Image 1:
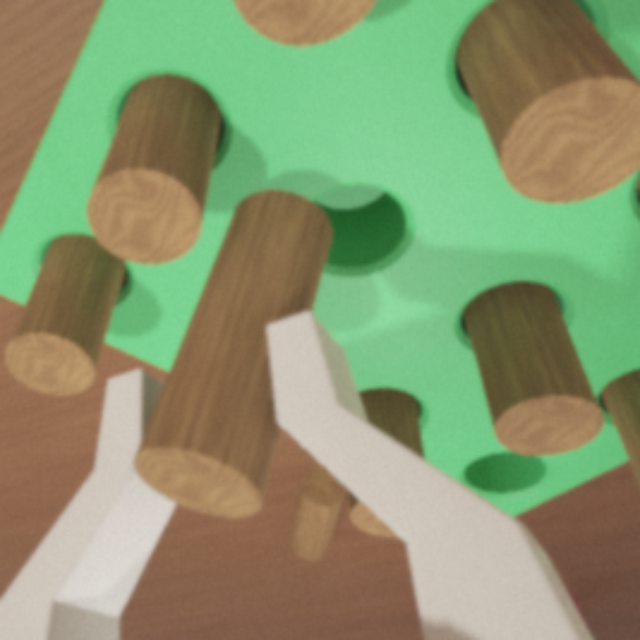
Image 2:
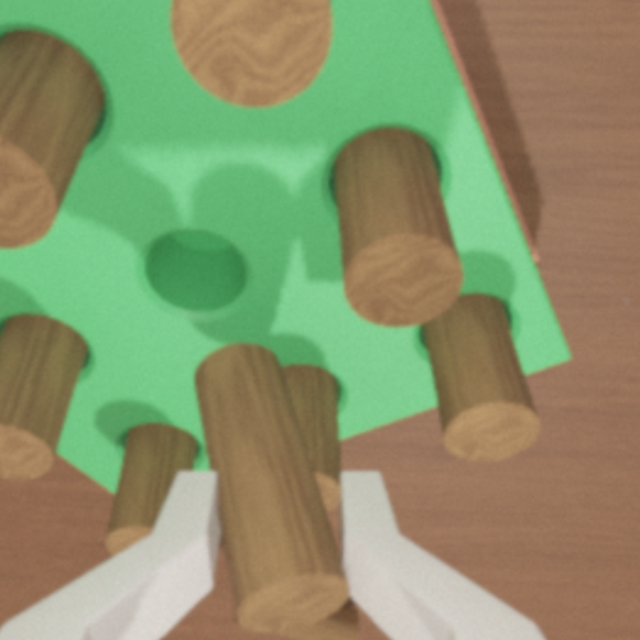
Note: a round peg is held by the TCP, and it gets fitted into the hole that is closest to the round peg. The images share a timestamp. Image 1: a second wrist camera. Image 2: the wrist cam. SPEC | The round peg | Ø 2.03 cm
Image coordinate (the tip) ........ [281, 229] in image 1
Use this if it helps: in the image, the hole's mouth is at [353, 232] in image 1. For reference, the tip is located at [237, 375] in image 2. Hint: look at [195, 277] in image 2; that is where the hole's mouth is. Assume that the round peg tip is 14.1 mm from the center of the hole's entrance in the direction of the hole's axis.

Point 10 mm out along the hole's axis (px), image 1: [356, 261]
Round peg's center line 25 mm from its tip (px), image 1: [249, 323]
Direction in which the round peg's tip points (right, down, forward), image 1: [0.32, -0.74, 0.59]
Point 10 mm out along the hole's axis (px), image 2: [190, 306]
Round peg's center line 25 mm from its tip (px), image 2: [258, 460]
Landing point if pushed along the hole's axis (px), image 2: [240, 333]
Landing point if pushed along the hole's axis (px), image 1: [282, 190]
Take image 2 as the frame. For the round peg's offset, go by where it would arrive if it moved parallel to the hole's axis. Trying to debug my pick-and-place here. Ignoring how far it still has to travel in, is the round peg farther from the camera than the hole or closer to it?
Farther
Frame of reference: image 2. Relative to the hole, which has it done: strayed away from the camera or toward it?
away
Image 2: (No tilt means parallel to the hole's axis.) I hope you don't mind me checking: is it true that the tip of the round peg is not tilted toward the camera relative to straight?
Yes
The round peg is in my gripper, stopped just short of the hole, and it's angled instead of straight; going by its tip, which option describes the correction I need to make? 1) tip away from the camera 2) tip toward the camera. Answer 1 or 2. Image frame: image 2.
2
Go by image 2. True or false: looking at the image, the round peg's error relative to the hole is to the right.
True
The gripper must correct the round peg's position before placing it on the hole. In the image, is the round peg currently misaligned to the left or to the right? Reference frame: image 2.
To the right
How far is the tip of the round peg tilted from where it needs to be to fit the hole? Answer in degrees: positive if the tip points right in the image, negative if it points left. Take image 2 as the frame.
-13°
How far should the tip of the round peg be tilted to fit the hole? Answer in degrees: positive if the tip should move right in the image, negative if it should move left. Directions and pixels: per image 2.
+13°
